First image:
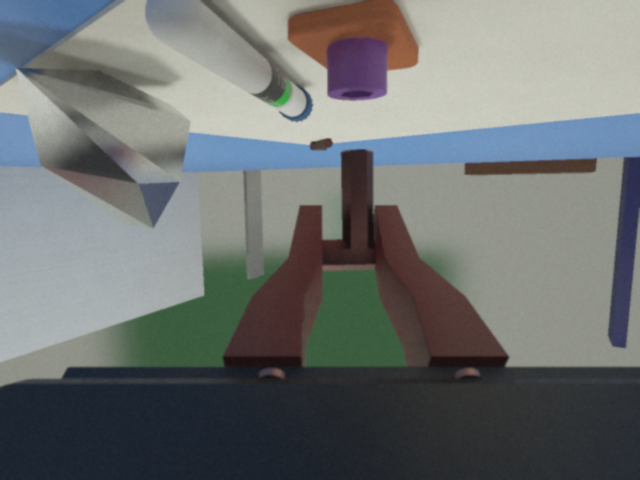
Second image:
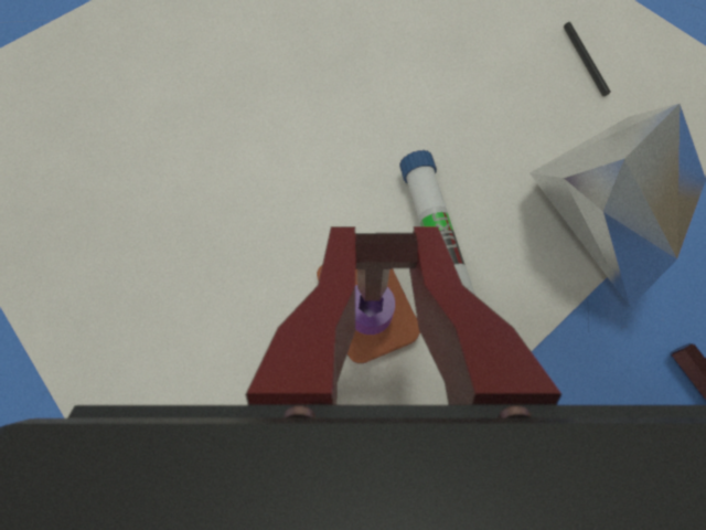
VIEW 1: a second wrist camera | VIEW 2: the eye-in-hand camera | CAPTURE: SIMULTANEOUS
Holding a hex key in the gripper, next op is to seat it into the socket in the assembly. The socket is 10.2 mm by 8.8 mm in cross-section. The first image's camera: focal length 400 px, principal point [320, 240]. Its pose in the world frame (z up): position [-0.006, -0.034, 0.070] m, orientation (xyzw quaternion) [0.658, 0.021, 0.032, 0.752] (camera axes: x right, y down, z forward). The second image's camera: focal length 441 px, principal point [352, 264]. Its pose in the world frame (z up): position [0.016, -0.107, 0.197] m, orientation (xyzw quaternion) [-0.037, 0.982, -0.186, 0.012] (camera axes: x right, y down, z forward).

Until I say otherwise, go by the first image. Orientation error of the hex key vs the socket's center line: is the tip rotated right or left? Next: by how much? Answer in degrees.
left, 1°
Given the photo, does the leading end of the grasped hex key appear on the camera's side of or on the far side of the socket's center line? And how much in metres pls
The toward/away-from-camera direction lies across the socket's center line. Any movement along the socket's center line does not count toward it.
0.000 m
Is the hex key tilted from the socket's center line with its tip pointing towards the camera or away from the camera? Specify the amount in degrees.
0°
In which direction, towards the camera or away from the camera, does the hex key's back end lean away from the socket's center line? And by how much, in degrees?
0°
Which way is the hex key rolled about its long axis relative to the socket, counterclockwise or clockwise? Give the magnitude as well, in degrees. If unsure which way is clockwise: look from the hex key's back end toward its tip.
clockwise, 22°
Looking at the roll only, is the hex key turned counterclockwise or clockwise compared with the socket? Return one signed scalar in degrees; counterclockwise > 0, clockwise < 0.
-22
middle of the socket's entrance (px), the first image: [356, 94]
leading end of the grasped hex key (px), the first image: [357, 150]
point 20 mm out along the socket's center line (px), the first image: [356, 165]
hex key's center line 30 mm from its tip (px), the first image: [358, 250]
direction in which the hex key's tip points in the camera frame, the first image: [-0.02, -0.99, -0.14]
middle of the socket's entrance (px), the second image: [371, 303]
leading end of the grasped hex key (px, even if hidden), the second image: [372, 289]
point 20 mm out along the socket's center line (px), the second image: [372, 285]
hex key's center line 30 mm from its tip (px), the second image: [374, 252]
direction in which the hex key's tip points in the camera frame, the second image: [0.02, 0.37, 0.93]
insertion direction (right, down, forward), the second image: [0.01, 0.37, 0.93]
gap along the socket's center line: 0.016 m
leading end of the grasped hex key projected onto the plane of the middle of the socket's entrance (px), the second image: [370, 302]
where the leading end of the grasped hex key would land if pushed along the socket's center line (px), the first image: [357, 94]
